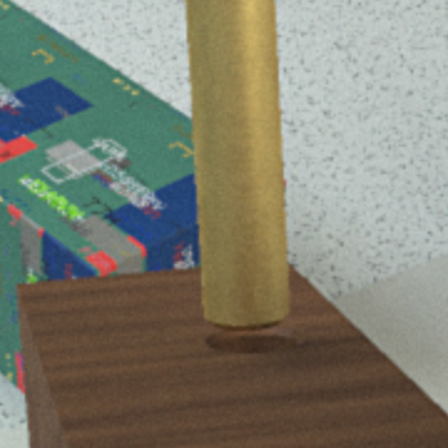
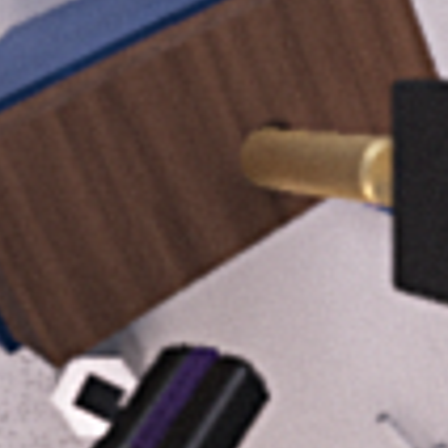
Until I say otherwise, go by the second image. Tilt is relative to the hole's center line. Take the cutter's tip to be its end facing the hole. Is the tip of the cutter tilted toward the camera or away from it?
away
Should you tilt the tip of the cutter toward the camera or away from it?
toward
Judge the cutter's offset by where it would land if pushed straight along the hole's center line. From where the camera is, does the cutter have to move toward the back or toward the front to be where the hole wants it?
back
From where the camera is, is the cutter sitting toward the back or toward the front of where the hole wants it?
front
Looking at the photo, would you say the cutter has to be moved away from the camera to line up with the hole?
Yes
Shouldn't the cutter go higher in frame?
Yes
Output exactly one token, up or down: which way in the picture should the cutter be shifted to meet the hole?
up
